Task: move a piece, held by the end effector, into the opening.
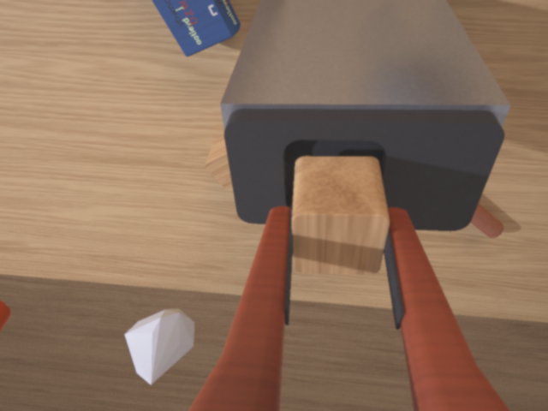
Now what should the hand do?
It's lined up and straight, so guide it straight in.
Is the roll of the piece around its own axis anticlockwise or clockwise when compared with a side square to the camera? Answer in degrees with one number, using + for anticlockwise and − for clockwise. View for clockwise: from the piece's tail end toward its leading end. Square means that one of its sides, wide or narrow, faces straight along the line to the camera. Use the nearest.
-5
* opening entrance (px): (332, 180)
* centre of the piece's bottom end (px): (335, 187)
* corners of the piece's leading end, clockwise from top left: (295, 156), (380, 156), (370, 216), (296, 215)
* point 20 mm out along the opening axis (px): (332, 227)
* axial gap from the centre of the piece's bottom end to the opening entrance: 0.20 cm
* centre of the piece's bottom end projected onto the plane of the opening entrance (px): (335, 183)
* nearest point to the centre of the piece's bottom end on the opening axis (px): (332, 184)
